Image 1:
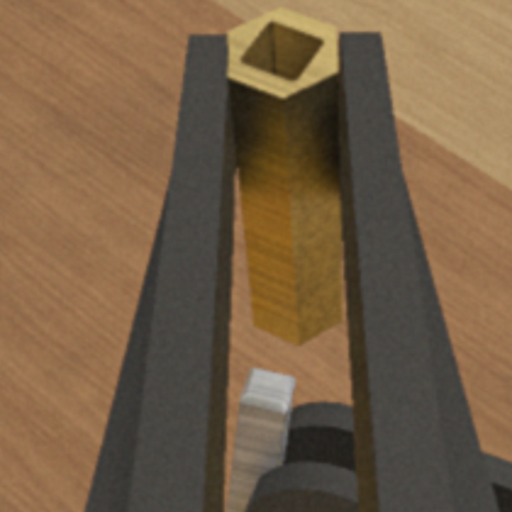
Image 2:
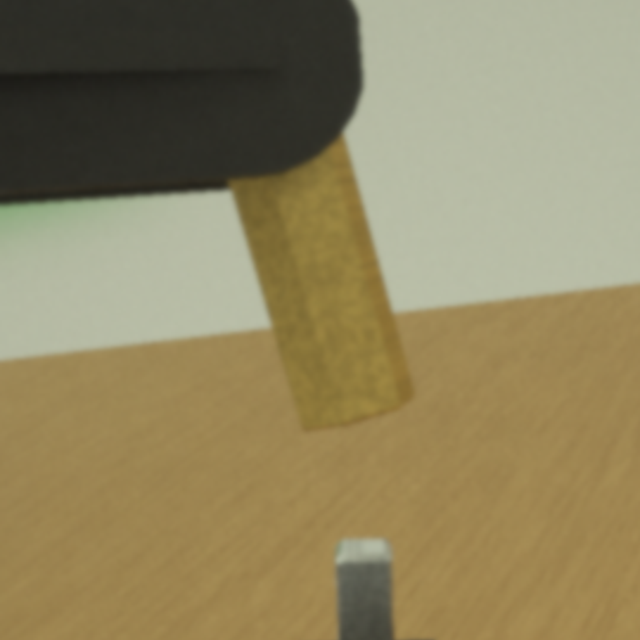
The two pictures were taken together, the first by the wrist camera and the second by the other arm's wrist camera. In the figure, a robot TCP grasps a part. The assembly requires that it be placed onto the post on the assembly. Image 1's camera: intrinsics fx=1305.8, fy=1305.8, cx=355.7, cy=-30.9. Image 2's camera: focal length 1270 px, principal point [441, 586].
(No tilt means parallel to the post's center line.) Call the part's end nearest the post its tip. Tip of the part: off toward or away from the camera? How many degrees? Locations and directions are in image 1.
Away, 13.6°

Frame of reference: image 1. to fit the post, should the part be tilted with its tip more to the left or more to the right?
left

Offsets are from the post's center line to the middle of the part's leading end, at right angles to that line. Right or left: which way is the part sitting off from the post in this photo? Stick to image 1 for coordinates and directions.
right

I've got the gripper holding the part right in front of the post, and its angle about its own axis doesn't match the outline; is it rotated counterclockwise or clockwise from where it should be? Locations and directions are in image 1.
It's rotated 15.8° clockwise from where it should be.
